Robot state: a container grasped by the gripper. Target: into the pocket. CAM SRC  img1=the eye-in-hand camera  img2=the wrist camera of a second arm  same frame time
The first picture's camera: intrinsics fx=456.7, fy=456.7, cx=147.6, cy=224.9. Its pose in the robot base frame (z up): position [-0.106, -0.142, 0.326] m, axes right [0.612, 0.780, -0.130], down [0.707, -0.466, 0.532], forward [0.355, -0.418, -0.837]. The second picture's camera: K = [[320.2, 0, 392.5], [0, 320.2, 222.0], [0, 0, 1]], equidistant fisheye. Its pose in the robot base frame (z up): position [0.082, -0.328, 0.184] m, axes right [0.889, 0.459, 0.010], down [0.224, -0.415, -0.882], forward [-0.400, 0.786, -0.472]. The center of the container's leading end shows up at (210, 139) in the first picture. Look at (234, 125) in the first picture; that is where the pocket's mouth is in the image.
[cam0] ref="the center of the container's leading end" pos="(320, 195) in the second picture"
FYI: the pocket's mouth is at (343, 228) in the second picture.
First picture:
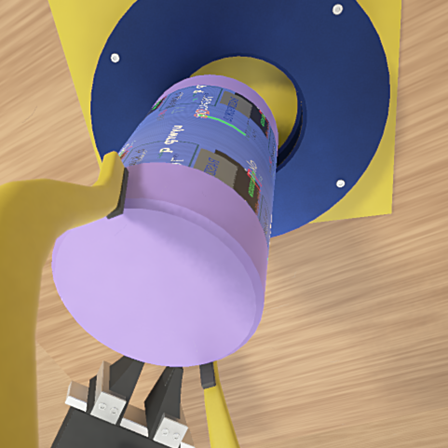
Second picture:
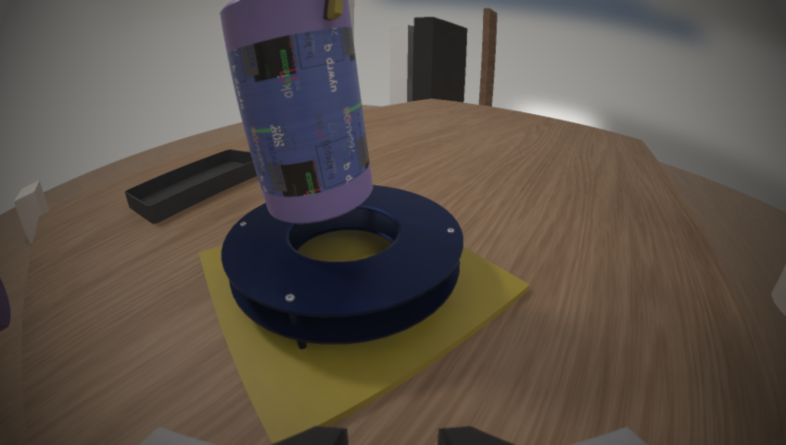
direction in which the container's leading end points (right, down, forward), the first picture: [0.26, -0.55, 0.79]
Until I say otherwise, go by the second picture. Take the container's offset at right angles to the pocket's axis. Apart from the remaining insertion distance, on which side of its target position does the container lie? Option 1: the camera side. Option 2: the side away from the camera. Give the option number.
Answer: 1
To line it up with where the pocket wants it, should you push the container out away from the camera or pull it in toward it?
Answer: Push out
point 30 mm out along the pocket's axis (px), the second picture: (340, 185)
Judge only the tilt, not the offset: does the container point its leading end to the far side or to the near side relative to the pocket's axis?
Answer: far side
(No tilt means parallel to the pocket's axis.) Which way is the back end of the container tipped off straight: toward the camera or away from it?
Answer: The back end is tipped toward the camera.
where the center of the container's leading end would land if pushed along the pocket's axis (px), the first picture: (211, 122)
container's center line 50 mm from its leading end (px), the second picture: (302, 115)
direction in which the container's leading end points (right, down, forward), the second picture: [0.10, 0.83, 0.55]
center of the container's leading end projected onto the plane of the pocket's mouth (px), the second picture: (323, 232)
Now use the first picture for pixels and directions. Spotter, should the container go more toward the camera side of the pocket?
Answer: No
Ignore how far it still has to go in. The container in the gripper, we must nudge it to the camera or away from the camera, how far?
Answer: Away from the camera, 2 mm.
